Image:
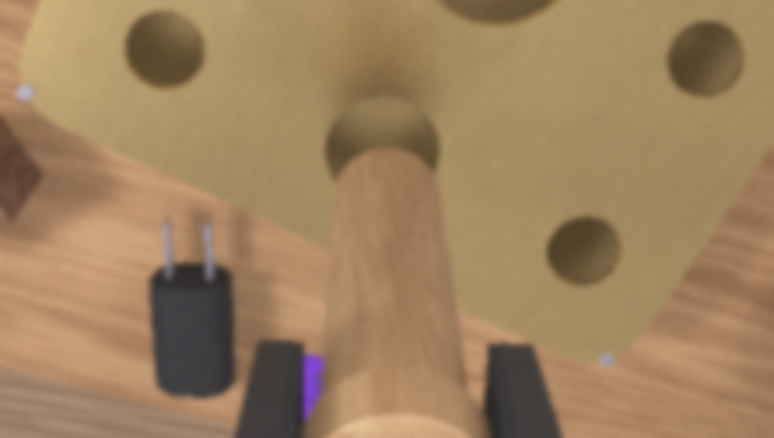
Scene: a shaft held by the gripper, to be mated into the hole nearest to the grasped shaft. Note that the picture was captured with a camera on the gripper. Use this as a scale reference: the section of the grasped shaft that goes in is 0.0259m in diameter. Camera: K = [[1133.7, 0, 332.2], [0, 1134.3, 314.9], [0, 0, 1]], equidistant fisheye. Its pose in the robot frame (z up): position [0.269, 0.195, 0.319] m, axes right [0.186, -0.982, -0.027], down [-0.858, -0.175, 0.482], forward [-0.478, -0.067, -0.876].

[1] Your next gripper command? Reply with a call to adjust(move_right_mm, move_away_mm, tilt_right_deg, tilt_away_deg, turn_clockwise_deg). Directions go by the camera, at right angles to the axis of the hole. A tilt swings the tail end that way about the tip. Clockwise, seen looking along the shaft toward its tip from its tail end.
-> adjust(-0.7, 0.9, 0, 0, 0)

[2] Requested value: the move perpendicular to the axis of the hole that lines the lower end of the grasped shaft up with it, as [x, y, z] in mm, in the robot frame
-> [-1.0, 0.4, 0.0]

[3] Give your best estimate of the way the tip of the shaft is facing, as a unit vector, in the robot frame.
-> [0.00, 0.00, -1.00]

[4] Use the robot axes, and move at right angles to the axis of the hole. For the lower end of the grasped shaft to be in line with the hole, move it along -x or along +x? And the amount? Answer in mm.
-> -x, 1.0 mm

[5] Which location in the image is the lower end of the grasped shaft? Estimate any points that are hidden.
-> (387, 194)

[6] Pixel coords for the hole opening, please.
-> (382, 152)

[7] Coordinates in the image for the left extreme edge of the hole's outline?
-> (324, 154)

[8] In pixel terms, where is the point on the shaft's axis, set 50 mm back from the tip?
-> (390, 290)

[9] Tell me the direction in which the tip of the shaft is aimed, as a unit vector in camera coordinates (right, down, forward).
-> [0.03, -0.48, 0.87]

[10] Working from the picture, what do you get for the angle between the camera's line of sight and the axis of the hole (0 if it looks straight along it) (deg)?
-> 21°

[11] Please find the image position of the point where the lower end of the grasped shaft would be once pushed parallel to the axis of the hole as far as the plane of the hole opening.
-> (385, 149)
